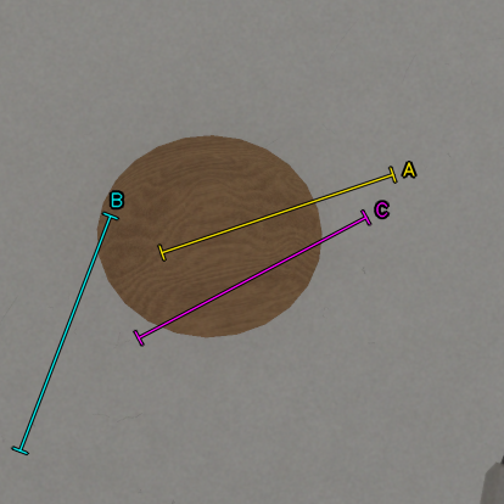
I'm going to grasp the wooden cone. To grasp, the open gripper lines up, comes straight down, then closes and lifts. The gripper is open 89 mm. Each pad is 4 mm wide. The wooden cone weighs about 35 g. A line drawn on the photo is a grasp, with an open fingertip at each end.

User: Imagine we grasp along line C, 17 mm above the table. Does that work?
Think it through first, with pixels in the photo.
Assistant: Open fingertips: (138, 337) and (366, 217)
Way in: clear.
Between the pads: nothing. They close 6 mm short of it.
Answer: No
